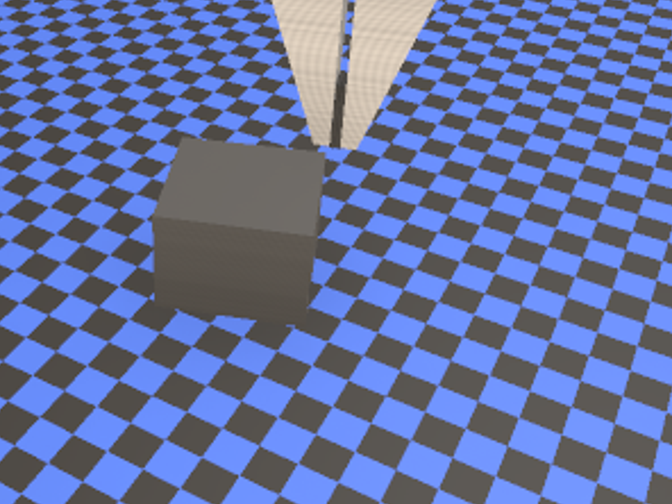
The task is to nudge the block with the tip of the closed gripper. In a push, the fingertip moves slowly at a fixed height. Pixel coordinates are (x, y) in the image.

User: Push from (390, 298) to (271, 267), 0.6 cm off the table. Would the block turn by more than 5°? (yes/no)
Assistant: no
